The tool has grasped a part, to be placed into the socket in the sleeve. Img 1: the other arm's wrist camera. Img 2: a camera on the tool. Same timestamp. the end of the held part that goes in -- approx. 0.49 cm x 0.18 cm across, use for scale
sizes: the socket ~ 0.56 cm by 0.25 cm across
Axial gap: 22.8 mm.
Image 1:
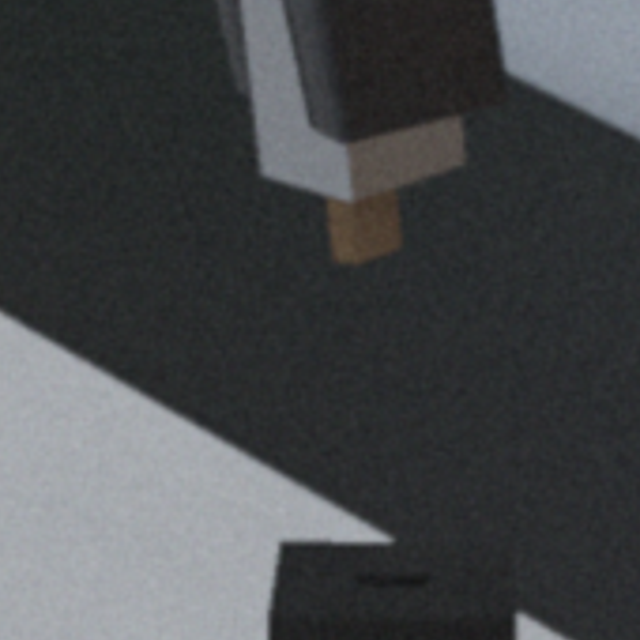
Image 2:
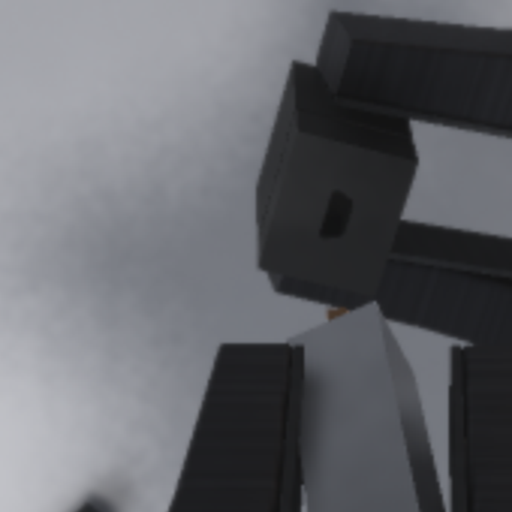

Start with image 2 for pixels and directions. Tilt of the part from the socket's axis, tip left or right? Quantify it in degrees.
Left, 2°
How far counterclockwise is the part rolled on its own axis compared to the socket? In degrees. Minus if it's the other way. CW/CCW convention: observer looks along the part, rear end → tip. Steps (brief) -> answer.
Across its tip, its midline runs from [336, 328] to [353, 320]
Matched to the socket, that would run from [335, 322] to [354, 326]
So it's rolled about 41° counterclockwise
=> +41
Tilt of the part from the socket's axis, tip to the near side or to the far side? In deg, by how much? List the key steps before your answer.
If it were straight, the part would be seen about 27° from end-on
It's seen about 34° from end-on
Its rear end leans 34 - 27 = 7° to the far side, so its tip points to the near side
=> Near side, 7°
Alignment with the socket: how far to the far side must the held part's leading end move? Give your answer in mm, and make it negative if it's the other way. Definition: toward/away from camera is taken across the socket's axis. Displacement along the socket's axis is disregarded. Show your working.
Image 2: tip at [344, 324], socket at [337, 216]
Image 1: tip at [371, 252], socket at [393, 578]
Let g be the gap along the axis, d the offset away from image 2's camera, and s the offset to the right in image 2
s ≈ -0.5 mm
In image 2 it looks 10.3 mm out along the axis: 0.4 g + 0.92 d = 10.3
In image 1 it looks 20.9 mm out along the axis: 0.92 g - 0.14 d - 0.37 s = 20.9
Solving: g = 22.7 mm, d = 1.3 mm
=> -1.3
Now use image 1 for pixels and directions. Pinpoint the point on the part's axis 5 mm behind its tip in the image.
[363, 177]
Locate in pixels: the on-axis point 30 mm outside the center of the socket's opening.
[393, 140]
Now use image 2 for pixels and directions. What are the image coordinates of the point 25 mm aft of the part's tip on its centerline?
[373, 486]
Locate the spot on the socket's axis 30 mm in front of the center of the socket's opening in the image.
[352, 346]
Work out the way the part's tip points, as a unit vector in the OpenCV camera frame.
[-0.15, -0.54, 0.83]
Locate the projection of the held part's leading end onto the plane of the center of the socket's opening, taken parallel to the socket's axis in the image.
[334, 228]
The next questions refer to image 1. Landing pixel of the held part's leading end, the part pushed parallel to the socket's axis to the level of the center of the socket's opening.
[373, 579]
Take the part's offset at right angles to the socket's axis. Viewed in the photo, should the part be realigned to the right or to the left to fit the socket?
Right
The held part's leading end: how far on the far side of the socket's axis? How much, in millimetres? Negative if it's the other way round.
0.0
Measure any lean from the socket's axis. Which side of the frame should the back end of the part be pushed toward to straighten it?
Right
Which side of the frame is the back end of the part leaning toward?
Left
